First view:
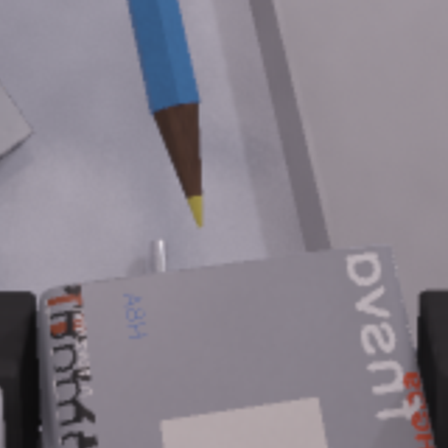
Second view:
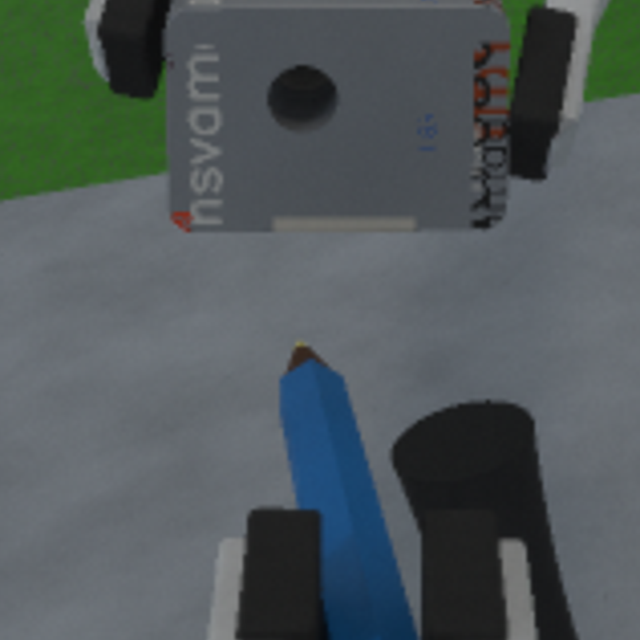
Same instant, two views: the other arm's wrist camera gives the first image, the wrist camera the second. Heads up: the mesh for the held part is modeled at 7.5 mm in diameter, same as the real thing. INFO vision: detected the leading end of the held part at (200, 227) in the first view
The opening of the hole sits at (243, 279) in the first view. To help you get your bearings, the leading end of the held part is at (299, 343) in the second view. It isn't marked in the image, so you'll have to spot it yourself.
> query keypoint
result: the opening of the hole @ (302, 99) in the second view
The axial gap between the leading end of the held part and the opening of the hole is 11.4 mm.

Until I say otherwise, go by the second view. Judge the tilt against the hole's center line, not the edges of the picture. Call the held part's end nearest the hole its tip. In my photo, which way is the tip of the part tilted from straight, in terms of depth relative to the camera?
Away from the camera
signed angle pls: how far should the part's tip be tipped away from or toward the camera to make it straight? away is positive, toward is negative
-8°
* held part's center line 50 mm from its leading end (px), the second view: (345, 538)
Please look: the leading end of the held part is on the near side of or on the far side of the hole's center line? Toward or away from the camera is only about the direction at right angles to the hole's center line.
far side
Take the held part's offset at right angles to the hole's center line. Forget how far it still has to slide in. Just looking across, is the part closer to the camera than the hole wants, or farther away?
farther away
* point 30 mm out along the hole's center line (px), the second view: (300, 203)
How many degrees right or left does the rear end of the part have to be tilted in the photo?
5° left.
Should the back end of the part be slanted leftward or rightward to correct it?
It should be slanted leftward.
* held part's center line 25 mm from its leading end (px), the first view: (161, 43)
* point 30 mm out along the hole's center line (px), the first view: (202, 29)
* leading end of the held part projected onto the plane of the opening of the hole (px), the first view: (214, 317)
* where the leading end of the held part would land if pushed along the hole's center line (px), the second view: (300, 297)
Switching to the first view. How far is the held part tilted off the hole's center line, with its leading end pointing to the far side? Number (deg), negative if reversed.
9
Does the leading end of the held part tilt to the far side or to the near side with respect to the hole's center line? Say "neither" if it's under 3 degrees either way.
far side
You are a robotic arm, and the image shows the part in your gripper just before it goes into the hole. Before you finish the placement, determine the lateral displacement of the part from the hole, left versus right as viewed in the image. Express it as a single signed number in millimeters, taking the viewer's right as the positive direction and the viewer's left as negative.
-4.1 mm
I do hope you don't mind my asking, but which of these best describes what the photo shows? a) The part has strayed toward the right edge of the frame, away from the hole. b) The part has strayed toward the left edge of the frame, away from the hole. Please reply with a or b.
b
